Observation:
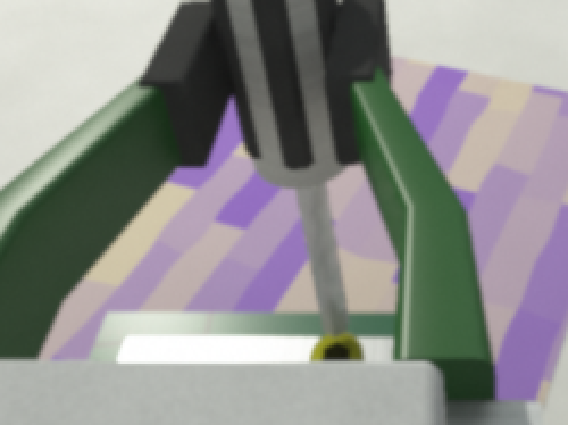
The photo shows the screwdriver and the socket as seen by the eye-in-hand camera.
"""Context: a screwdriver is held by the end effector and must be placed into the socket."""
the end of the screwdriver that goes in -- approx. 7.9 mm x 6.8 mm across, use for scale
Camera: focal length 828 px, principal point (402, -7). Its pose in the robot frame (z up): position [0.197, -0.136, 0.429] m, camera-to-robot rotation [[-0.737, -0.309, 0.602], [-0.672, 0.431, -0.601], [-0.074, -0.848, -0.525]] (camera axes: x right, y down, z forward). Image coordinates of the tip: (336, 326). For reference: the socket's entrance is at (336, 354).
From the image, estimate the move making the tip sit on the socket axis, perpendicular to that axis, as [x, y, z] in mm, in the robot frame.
[-3.7, 4.3, 0.0]

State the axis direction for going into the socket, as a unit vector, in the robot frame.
[0.00, 0.00, -1.00]

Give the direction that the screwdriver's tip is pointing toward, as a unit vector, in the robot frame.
[0.00, 0.00, -1.00]

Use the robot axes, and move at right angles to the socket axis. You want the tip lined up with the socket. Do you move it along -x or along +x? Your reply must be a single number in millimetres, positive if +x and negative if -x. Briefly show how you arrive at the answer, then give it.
Move right ≈ -1.5 mm, along [-0.57, -0.82, 0.00]
Move farther from the camera ≈ -5.5 mm, along [0.82, -0.57, 0.00]
x: -1.5 × -0.57 + -5.5 × 0.82 = -3.7 mm
So: -3.7

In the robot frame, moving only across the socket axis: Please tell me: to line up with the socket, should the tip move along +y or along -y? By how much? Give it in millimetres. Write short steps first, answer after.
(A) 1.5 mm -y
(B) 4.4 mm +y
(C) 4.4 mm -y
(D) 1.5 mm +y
Move right ≈ -1.5 mm, along [-0.57, -0.82, 0.00]
Move farther from the camera ≈ -5.5 mm, along [0.82, -0.57, 0.00]
y: -1.5 × -0.82 + -5.5 × -0.57 = 4.4 mm
So: B

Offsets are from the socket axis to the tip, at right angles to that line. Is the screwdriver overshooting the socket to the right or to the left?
right

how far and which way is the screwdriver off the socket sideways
1.5 mm right

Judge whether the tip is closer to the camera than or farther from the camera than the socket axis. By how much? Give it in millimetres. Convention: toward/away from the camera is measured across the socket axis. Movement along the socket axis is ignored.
farther, 5.5 mm

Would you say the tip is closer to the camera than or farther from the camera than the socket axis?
farther
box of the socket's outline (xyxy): [322, 342, 349, 367]
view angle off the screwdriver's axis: 37 degrees
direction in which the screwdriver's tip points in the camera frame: [0.07, 0.85, 0.53]
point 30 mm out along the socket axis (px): (322, 283)
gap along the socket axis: 4.8 mm
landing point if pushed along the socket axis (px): (338, 336)
